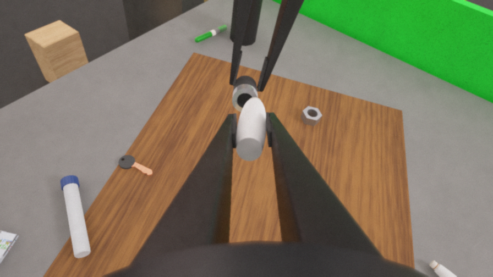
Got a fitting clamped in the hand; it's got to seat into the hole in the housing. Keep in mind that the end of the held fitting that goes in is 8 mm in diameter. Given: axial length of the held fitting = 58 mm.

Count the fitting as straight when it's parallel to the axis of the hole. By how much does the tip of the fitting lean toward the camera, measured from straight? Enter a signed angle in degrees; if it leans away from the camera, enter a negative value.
-4°
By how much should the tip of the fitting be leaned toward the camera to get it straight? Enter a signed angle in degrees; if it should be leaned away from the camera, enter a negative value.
4°
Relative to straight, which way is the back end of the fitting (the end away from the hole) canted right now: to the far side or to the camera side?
Camera side
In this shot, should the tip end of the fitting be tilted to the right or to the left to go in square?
It should be tilted to the left.
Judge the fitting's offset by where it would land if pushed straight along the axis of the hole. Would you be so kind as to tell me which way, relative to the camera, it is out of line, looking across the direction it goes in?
Away from the camera
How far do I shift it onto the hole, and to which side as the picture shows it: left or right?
5.3 mm to the left
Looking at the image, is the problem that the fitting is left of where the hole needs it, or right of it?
It's right of it.
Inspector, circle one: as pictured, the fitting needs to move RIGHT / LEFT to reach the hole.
Left
